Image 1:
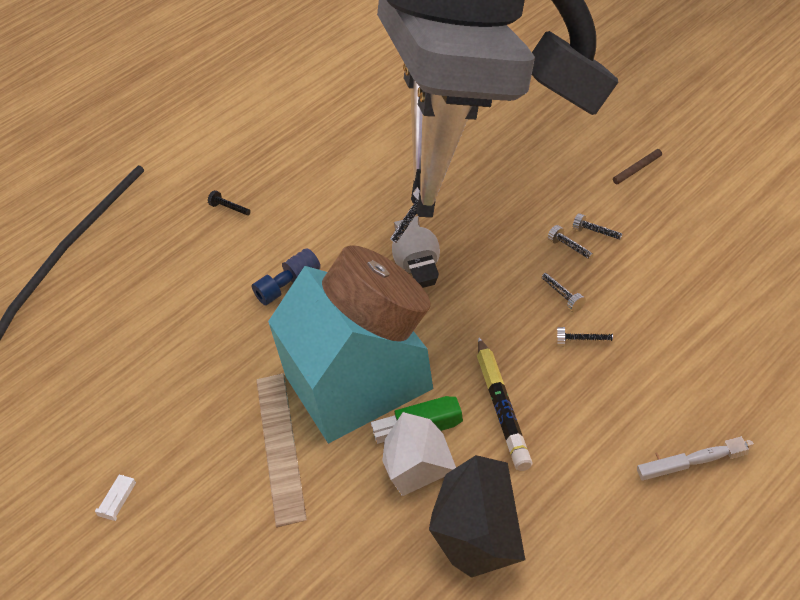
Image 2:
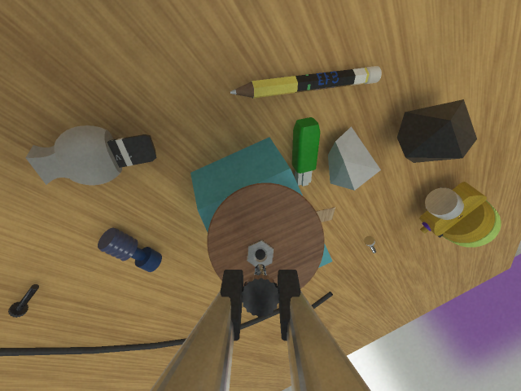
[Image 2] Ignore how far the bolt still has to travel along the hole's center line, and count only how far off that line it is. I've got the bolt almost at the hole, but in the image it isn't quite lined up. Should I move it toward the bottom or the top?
top
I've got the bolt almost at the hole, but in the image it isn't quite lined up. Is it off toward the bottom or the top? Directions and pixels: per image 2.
bottom
